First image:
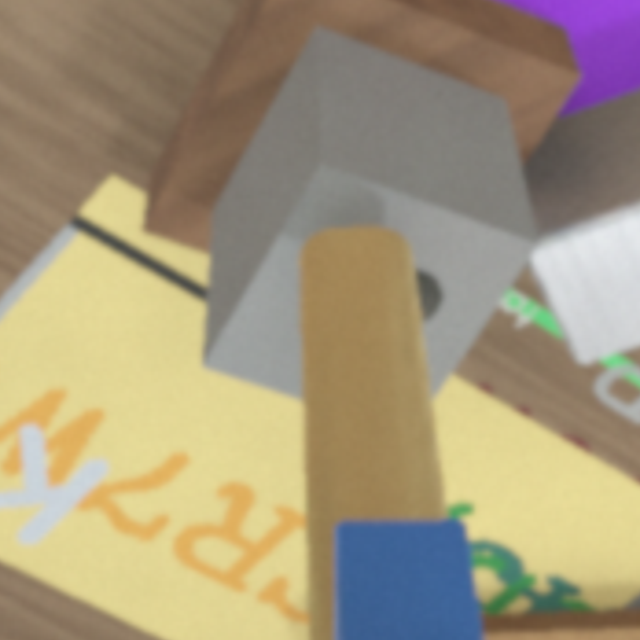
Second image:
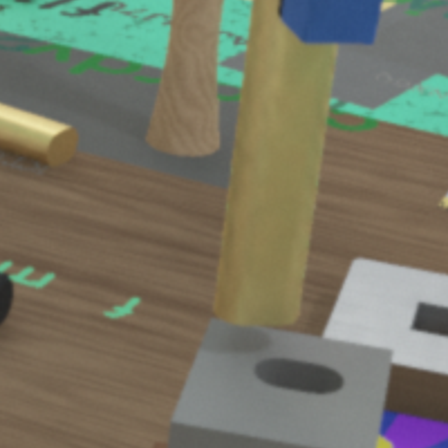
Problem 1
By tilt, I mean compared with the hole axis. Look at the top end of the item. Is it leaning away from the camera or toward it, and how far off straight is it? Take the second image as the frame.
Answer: Away from the camera, 2 degrees
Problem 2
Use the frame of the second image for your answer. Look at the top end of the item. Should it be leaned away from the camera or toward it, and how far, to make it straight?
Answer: Toward the camera, 2 degrees
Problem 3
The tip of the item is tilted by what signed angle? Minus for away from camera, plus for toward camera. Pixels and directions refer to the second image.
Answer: +2°
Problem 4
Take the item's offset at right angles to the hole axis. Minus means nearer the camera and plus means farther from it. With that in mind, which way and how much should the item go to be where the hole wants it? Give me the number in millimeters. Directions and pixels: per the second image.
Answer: -8 mm
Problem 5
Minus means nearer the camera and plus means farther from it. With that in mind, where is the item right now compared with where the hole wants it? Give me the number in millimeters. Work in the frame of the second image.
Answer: +8 mm
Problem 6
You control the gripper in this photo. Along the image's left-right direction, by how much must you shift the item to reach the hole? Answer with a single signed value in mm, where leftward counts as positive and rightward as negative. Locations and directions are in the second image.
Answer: -7 mm
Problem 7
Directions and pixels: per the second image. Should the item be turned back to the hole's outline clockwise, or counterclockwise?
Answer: clockwise
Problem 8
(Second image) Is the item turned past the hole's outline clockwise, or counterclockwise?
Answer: counterclockwise
